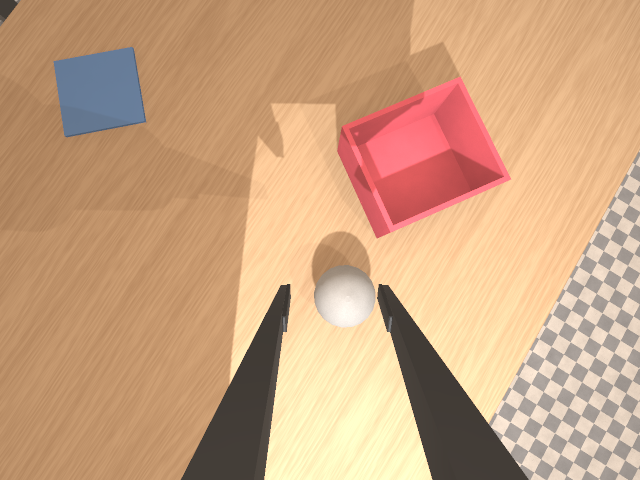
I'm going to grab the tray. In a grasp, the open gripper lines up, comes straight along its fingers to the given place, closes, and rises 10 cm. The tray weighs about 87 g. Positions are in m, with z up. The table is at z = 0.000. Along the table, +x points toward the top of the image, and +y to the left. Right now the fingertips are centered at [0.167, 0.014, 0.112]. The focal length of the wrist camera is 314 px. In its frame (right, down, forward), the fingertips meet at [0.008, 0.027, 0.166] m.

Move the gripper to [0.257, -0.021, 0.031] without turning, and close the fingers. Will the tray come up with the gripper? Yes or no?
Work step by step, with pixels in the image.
Open fingertips: [342, 171] and [399, 172]
Their height above the table: 0.031 m
Way in: clear.
The fingers overlap it by 0.027 m from their tips.
Width at the pads: 0.012 m
Once gripped, the pads press on it head-on.
Weight: about 87 g
Center of mass: [413, 166]
The pads can hold that.
Answer: Yes

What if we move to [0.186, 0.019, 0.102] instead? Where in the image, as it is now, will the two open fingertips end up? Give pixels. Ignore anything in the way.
[283, 255] and [364, 255]

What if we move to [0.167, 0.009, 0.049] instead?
[305, 284] and [368, 284]

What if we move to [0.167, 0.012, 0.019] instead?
[302, 282] and [358, 282]

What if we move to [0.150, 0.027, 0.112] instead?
[266, 325] and [354, 325]
